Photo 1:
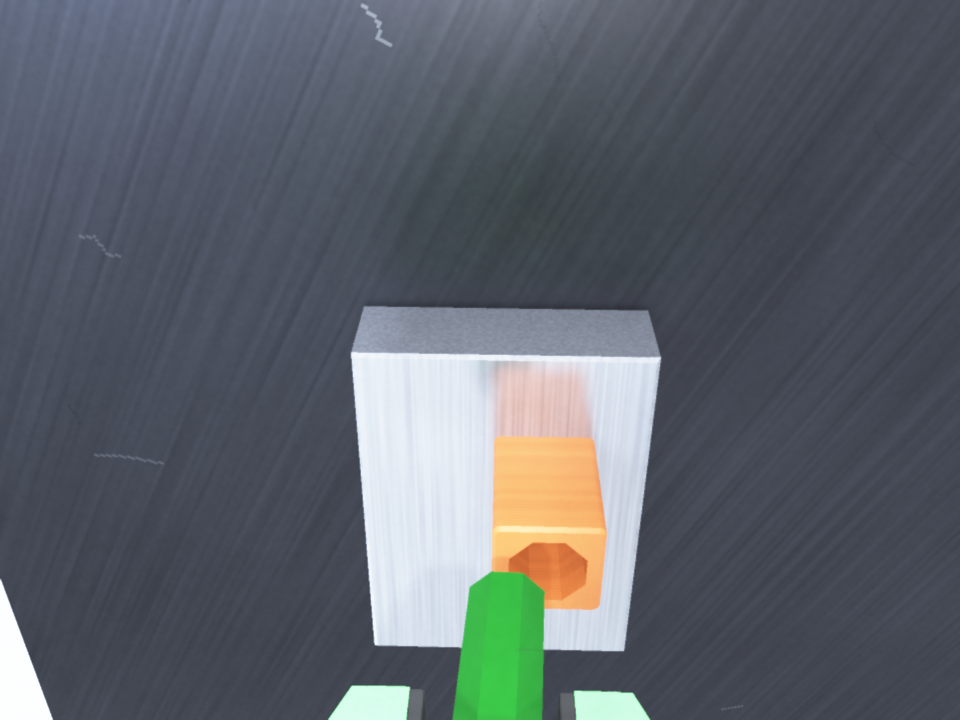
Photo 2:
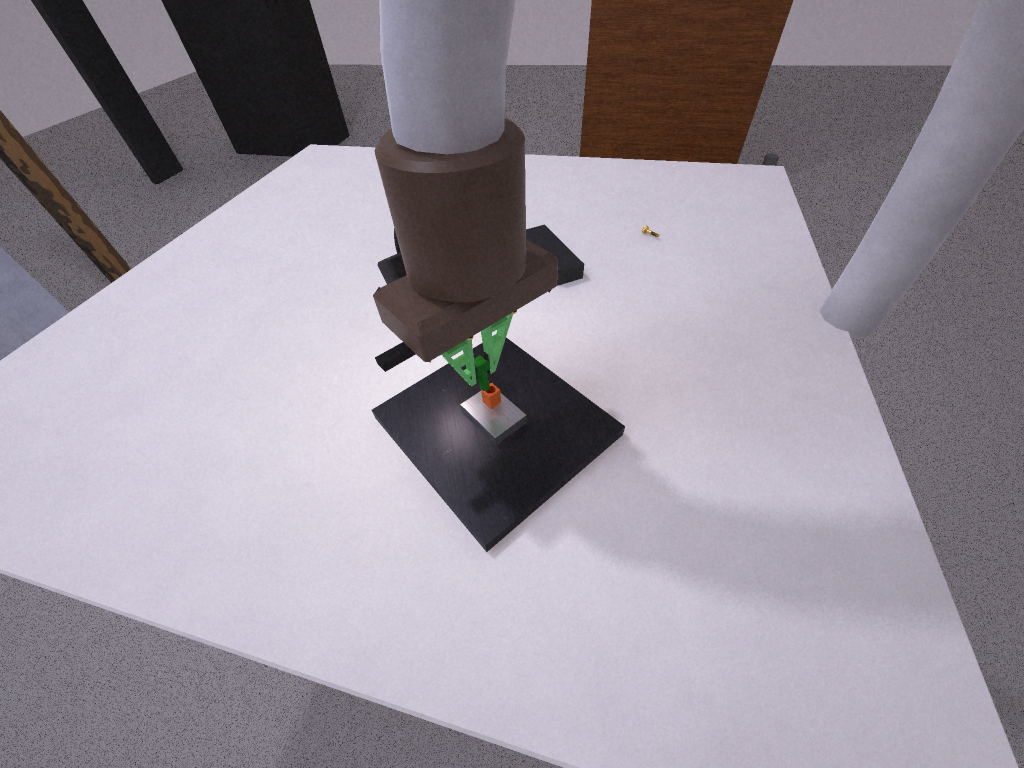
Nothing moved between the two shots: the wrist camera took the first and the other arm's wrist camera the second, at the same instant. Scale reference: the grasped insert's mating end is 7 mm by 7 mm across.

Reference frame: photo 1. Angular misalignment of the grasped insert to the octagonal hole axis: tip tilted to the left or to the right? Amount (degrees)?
2.8 degrees right
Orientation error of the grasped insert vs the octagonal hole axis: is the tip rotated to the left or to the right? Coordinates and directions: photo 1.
right
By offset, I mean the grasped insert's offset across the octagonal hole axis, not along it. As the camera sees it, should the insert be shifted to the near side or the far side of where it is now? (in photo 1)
the far side
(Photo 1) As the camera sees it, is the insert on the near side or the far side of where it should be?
the near side
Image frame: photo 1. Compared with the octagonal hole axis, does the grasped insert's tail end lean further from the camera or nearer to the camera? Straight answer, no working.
nearer
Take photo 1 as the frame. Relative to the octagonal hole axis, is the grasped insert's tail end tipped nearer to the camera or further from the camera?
nearer
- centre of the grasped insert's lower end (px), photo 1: (506, 601)
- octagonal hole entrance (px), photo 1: (547, 572)
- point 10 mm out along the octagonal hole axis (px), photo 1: (551, 653)
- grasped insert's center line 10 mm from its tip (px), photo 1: (500, 684)
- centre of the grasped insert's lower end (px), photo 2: (485, 387)
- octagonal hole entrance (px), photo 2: (490, 389)
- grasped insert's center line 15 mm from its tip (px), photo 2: (481, 373)
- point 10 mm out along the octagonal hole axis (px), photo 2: (489, 381)
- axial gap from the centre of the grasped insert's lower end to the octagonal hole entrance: 5.0 mm
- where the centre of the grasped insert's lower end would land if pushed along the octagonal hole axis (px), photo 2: (485, 391)
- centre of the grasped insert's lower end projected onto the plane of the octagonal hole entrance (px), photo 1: (506, 563)
